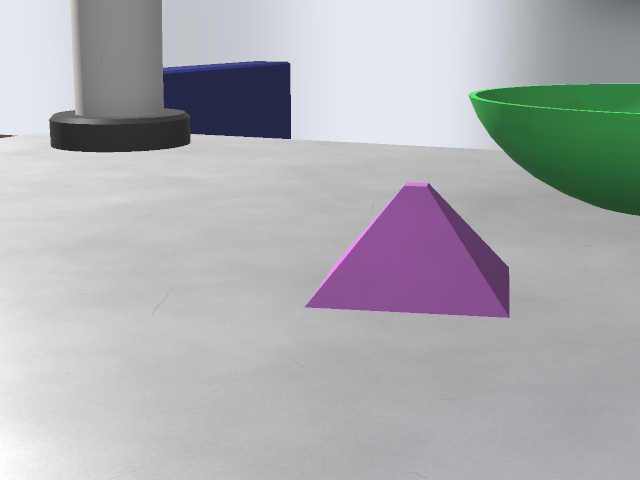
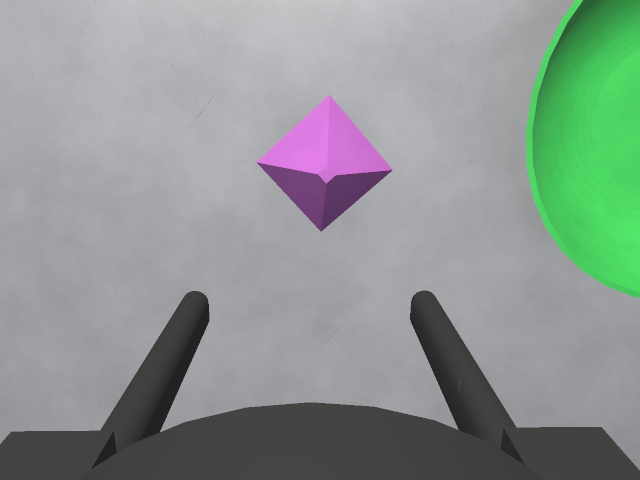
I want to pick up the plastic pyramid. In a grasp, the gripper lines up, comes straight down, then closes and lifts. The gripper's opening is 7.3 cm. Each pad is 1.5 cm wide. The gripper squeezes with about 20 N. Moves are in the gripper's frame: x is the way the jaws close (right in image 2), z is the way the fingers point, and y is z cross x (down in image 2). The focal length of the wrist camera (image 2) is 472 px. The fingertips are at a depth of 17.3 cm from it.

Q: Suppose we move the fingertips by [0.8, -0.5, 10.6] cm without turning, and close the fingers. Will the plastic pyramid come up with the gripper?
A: No.

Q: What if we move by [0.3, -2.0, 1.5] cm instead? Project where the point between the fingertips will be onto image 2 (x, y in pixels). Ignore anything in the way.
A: [317, 242]

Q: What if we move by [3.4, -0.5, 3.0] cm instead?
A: [389, 265]

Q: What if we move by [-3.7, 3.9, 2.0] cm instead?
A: [224, 371]

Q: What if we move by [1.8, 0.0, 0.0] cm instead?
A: [360, 307]
